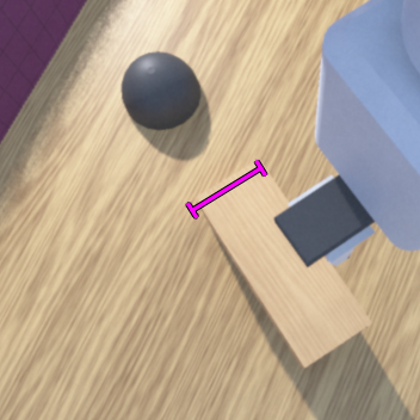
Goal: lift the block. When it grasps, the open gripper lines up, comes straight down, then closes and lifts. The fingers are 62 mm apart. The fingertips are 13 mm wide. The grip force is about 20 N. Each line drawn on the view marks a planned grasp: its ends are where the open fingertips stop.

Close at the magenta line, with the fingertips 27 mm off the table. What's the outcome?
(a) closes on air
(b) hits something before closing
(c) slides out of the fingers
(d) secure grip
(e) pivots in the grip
d
